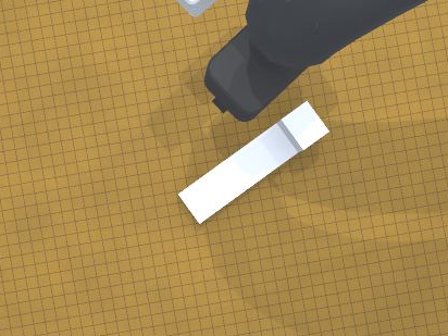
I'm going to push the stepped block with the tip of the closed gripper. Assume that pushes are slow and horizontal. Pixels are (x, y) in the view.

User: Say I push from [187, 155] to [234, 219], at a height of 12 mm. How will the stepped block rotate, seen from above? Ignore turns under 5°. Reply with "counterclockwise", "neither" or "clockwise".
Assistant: counterclockwise
